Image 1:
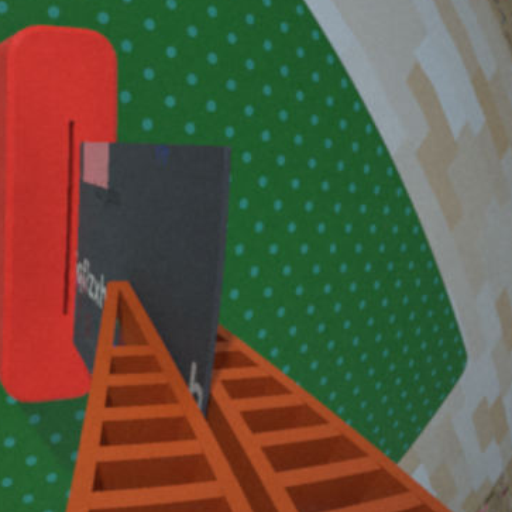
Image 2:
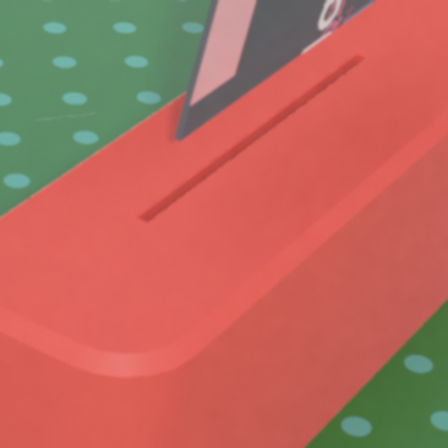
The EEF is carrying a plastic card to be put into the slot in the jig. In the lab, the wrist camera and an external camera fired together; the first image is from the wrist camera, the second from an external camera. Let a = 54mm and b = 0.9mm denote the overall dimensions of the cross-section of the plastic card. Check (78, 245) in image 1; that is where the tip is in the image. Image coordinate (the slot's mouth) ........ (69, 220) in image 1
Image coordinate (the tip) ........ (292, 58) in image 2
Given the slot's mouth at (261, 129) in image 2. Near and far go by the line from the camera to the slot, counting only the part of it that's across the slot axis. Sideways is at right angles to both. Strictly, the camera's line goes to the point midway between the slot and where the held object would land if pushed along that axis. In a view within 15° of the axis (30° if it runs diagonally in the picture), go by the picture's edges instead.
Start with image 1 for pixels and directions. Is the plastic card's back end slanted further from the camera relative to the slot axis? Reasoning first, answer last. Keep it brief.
Tip at (78, 245)
50 mm back along its center line: (132, 292)
If it were straight, that would be at (173, 292)
The difference has a component of 34.8 px nearer to the camera
At about 4.52 px/mm, that's 34.8 / 4.52 = 7.7 mm
Its back end leans asin(7.7 / 50) = 9° that way, so its tip points further from the camera
So: no
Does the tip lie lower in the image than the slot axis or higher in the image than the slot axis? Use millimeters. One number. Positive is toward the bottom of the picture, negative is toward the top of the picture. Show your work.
Tip at (78, 245), slot at (69, 220)
Gap along the axis ≈ 8.2 mm
Pushed straight in, it lands at (68, 239)
Its miss has a component of 18.4 px toward the bottom of the picture
Scale that way ≈ 3.62 px/mm
Offset = 18.4 / 3.62 = 5.1 mm
So: 5.1
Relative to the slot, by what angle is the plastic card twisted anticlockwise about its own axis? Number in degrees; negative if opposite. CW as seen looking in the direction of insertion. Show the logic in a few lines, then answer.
Across its tip, its midline runs from (74, 337) to (81, 147)
Matched to the slot, that would run from (74, 337) to (81, 147)
So it's rolled about 0°
So: 0
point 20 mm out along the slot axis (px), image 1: (98, 231)
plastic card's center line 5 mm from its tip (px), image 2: (302, 25)
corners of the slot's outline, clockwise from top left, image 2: (141, 213), (354, 54), (363, 58), (151, 217)
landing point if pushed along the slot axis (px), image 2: (285, 114)
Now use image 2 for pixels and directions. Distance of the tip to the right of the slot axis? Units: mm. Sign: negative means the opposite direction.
2.7
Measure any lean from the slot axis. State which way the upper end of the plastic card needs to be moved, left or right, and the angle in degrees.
Left, 8 degrees
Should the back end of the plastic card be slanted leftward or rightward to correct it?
It should be slanted leftward.
